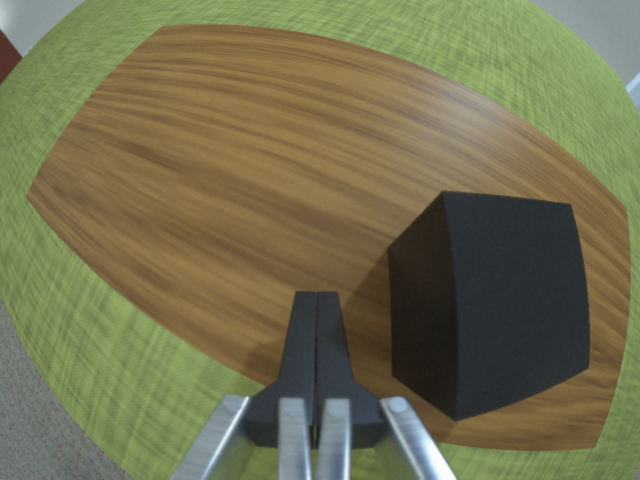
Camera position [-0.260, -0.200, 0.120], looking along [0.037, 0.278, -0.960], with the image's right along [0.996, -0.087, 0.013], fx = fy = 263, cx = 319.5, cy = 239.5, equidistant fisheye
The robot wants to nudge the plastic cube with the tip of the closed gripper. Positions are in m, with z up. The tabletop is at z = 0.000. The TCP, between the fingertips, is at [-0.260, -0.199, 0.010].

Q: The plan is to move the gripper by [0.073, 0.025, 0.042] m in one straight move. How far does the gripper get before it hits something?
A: About 0.012 m

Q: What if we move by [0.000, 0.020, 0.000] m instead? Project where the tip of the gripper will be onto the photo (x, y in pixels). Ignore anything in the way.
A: [312, 264]
